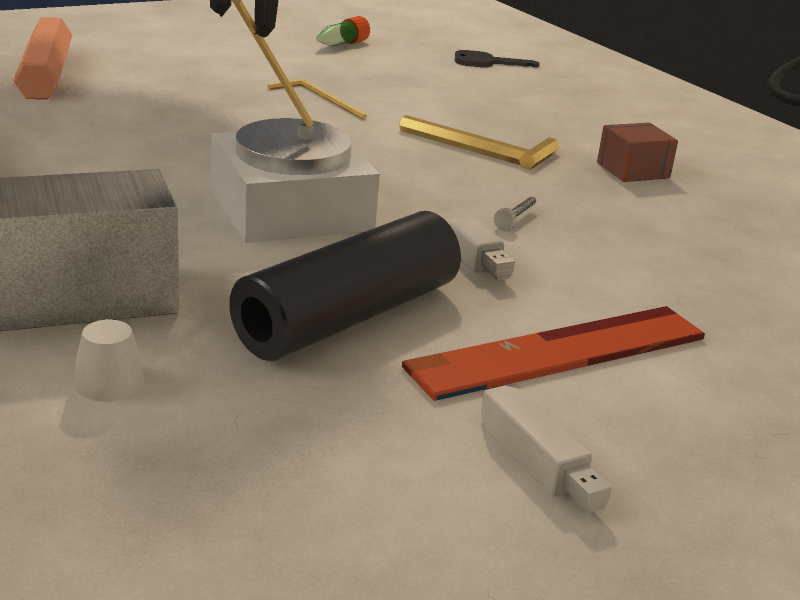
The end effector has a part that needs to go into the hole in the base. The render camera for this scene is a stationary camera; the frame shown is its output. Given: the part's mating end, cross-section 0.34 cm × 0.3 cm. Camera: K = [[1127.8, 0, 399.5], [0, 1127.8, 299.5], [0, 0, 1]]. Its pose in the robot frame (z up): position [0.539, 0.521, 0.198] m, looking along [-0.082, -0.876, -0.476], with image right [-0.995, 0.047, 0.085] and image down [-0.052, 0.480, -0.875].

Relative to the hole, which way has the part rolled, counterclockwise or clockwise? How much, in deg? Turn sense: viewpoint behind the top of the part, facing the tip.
Can't tell exactly from this view: somewhere between 50 degrees clockwise and 5 degrees counterclockwise. A closer look or another angle would help.
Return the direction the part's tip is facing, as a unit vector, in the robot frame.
[-0.50, -0.17, -0.85]
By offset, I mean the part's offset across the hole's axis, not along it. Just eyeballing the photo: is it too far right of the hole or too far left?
It's too far right.
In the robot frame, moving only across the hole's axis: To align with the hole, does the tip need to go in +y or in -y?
-y
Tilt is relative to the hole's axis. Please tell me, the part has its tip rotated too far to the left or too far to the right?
Too far to the right.
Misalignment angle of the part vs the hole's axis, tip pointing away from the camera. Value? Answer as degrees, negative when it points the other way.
11
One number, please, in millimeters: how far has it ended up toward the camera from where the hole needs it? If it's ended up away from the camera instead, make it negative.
+5.6 mm
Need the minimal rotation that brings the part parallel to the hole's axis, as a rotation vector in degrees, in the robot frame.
[11, -30, 0]
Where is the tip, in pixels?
(310, 124)
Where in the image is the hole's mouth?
(306, 124)
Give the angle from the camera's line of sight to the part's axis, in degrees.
63 degrees
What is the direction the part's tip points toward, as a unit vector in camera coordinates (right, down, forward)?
[0.41, 0.69, 0.60]
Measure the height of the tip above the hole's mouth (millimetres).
2.1 mm
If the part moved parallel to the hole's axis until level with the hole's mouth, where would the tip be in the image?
(310, 129)
